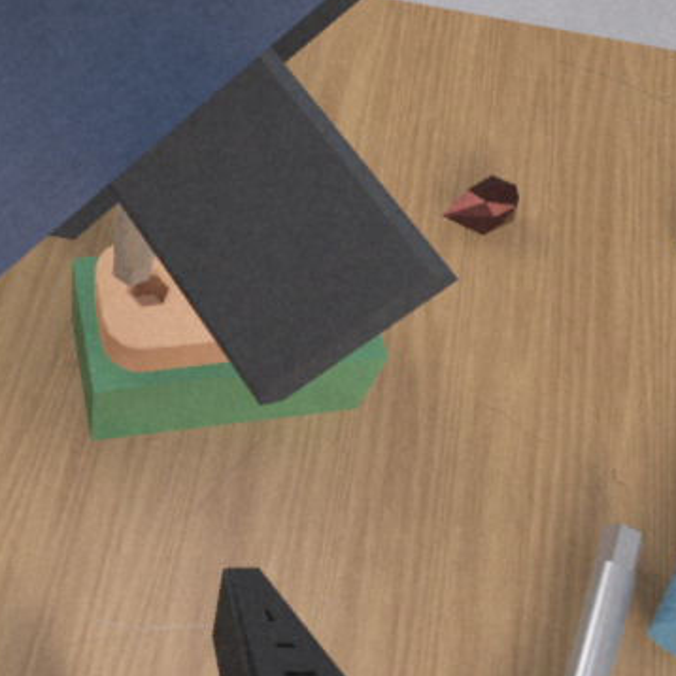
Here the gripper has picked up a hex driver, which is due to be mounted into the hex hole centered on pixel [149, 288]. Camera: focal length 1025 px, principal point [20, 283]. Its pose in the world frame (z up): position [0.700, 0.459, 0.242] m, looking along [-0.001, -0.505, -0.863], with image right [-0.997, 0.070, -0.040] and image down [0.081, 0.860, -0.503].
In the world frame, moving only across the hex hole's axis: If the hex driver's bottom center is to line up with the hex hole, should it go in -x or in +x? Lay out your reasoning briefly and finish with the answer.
Move right ≈ 4.4 mm, along [-0.97, 0.23, 0.00]
Move away from the camera ≈ 9.2 mm, along [-0.23, -0.97, 0.00]
x: 4.4 × -0.97 + 9.2 × -0.23 = -6.4 mm
Answer: -x

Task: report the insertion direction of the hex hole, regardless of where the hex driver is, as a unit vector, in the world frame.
[0.00, 0.00, -1.00]

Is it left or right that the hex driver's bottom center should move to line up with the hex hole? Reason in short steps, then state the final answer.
Bottom at [131, 268], hex hole at [149, 288]
Gap along the axis ≈ 23.0 mm
Pushed straight in, it lands at [125, 321]
Its miss has a component of 20.0 px left
Scale that way ≈ 4.51 px/mm
Offset = 20.0 / 4.51 = 4.4 mm
Answer: right

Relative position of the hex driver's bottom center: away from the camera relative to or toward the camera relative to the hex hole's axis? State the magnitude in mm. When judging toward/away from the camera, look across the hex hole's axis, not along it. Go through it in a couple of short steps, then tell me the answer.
Bottom at [131, 268], hex hole at [149, 288]
Gap along the axis ≈ 23.0 mm
Pushed straight in, it lands at [125, 321]
Its miss has a component of 36.1 px toward the camera
Scale that way ≈ 3.91 px/mm
Offset = 36.1 / 3.91 = 9.2 mm
Answer: toward, 9.2 mm

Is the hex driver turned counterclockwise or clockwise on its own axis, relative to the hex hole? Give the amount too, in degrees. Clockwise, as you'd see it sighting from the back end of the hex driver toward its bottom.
counterclockwise, 16°

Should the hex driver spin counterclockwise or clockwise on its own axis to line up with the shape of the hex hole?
clockwise

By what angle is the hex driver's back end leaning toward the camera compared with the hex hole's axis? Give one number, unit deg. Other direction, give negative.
9

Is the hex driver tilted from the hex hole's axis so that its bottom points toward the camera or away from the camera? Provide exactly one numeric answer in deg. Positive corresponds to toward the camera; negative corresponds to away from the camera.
-9
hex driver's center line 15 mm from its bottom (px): [137, 238]
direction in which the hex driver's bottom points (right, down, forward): [0.02, 0.36, 0.93]
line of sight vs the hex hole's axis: 30°
